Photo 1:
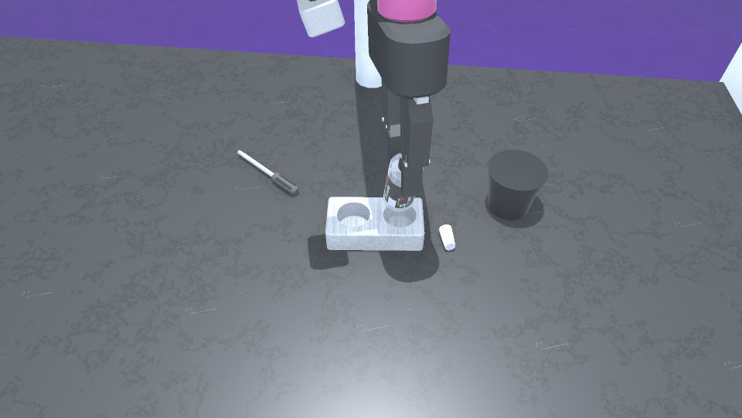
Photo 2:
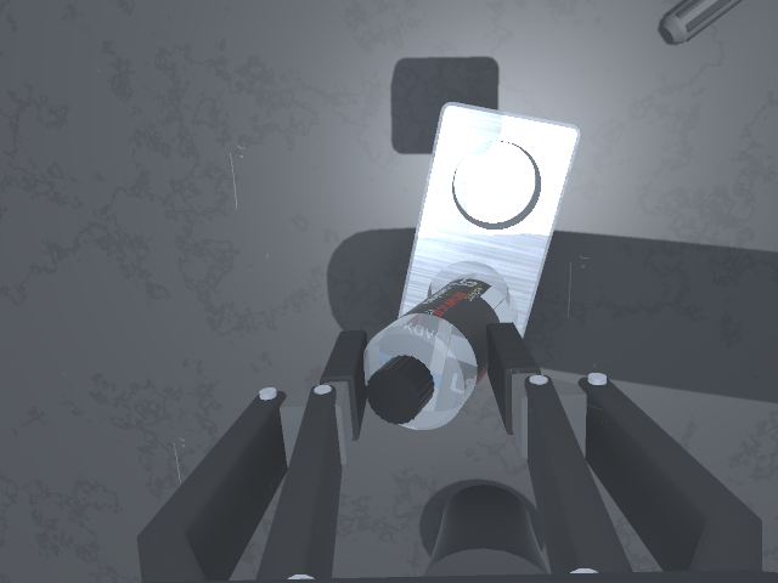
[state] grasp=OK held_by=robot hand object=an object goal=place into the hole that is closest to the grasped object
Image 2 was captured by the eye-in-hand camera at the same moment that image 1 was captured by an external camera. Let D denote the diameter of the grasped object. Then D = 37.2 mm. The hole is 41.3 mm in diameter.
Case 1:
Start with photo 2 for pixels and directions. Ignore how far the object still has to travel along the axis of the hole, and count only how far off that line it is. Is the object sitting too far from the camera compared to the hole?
No
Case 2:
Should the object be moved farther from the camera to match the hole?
Yes
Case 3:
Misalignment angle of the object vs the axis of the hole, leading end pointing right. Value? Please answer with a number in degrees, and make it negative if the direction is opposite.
17
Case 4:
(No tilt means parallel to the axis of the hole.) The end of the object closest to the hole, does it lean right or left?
It leans right.
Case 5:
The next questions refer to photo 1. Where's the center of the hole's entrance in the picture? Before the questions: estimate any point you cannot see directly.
[399, 214]
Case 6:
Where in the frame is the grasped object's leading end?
[398, 198]
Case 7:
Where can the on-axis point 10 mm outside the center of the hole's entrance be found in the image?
[400, 209]
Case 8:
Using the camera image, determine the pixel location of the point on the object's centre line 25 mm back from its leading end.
[400, 189]
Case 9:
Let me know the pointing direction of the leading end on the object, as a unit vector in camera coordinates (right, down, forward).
[-0.08, 0.42, 0.90]
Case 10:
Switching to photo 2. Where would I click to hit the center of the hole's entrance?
[467, 300]
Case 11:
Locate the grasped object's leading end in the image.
[478, 312]
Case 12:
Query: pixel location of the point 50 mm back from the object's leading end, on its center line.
[438, 351]
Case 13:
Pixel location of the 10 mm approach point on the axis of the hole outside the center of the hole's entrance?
[467, 306]
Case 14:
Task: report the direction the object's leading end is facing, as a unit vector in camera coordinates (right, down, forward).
[0.44, -0.26, 0.86]
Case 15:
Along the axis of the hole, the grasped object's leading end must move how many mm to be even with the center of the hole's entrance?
24.2 mm
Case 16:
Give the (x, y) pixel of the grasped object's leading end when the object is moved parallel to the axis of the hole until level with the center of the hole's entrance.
[477, 297]
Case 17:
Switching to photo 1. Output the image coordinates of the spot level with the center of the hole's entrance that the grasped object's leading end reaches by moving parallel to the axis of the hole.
[397, 212]
